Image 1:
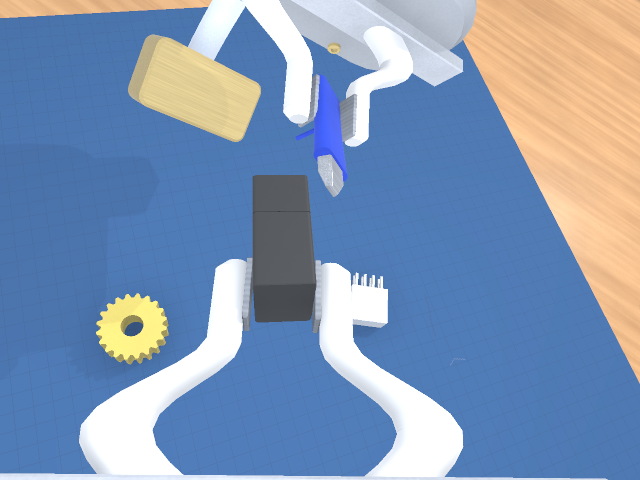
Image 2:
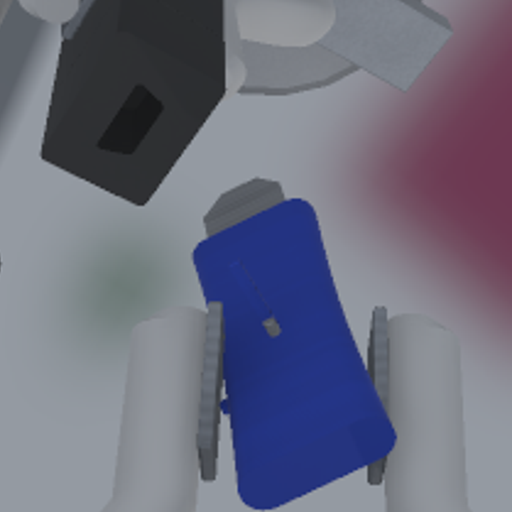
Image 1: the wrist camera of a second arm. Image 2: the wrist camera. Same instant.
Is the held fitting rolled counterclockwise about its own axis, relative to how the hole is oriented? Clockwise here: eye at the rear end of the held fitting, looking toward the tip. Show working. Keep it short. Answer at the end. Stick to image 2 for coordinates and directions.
Across its tip, its midline runs from [224, 200] to [260, 183]
Matched to the hole, that would run from [231, 207] to [252, 176]
So it's rolled about 32° clockwise
Final answer: No

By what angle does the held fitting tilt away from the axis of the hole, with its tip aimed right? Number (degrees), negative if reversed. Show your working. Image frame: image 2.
Tip at [242, 191]
30 mm back along its center line: [287, 355]
If it were straight, that would be at [249, 377]
The difference has a component of 36.2 px right
At about 10.84 px/mm, that's 36.2 / 10.84 = 3.3 mm
Its rear end leans asin(3.3 / 30) = 6° that way, so its tip points left
Final answer: -6

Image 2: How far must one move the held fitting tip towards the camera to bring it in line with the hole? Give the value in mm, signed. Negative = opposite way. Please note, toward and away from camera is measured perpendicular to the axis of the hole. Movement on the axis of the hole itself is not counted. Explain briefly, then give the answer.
Image 2: tip at [242, 191], hole at [132, 123]
Image 1: tip at [332, 190], hole at [279, 199]
Let g be the gap along the axis, d the offset away from image 2's camera, and s the offset to the right in image 2
s ≈ 12.1 mm
In image 2 it looks 6.2 mm out along the axis: 0.53 g + 0.85 d - 0.07 s = 6.2
In image 1 it looks 1.8 mm out along the axis: 0.79 g + 0.52 d - 0.33 s = 1.8
Solving: g = 3.2 mm, d = 6.3 mm
Final answer: 6.3

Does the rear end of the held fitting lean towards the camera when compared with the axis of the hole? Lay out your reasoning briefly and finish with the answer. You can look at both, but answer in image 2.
If it were straight, the held fitting would be seen about 35° from end-on
It's seen about 31° from end-on
Its rear end leans 35 - 31 = 4° towards the camera, so its tip points away from the camera
Final answer: Yes
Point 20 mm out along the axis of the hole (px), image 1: [277, 141]
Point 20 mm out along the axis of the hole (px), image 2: [122, 233]
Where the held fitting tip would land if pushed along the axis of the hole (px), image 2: [241, 177]
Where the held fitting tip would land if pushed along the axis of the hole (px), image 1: [333, 199]
